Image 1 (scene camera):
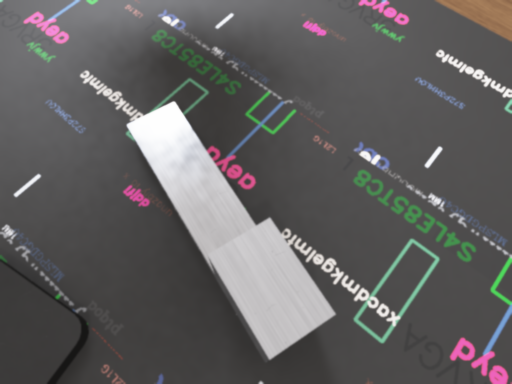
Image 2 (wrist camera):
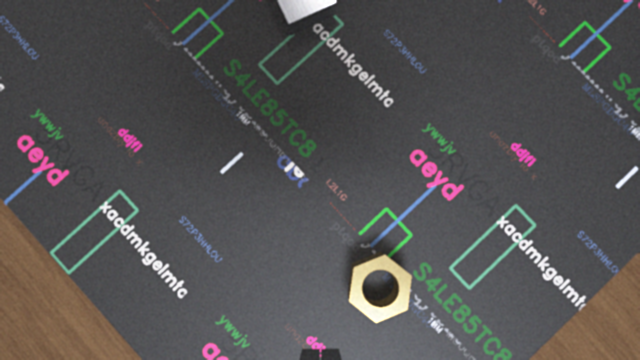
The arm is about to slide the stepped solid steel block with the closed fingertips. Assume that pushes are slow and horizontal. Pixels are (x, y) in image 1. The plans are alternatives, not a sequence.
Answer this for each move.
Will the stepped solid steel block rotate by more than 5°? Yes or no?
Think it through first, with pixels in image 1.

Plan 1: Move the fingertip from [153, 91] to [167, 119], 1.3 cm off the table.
Center of mass: [233, 244]
The line of the push goes through the center of mass.
That leaves almost no lever to turn it.
Answer: No

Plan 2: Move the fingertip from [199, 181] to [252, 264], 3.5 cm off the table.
Center of mass: [233, 244]
The line of the push goes through the center of mass.
That leaves almost no lever to turn it.
Answer: No
